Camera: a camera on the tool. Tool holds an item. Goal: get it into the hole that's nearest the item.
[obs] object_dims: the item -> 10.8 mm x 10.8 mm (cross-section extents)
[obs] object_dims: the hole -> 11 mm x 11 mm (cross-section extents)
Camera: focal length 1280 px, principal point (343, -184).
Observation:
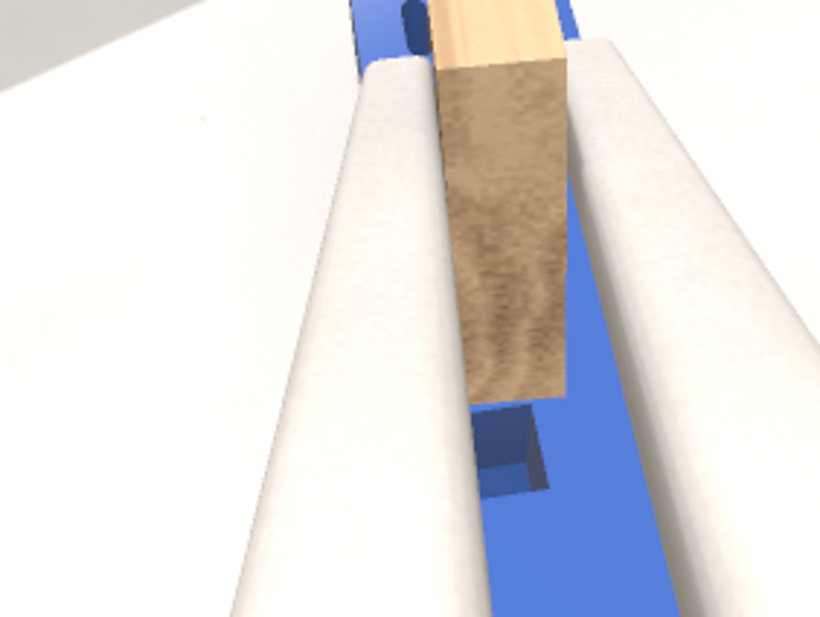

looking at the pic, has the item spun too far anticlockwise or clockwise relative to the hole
clockwise
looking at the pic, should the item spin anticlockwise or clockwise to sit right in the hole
anticlockwise
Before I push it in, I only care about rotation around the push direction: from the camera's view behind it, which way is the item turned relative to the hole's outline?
Clockwise
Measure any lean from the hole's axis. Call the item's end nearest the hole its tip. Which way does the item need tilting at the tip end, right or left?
Left
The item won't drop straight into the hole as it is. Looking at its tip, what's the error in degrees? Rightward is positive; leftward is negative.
+3°
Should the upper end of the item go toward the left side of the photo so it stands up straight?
No
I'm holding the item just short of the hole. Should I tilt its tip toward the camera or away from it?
Away from the camera.
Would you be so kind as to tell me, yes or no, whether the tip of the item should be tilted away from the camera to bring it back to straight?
Yes
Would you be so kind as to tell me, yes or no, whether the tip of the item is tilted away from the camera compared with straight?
No
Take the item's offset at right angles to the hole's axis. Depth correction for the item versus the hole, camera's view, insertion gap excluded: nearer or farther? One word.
farther
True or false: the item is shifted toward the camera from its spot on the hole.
True
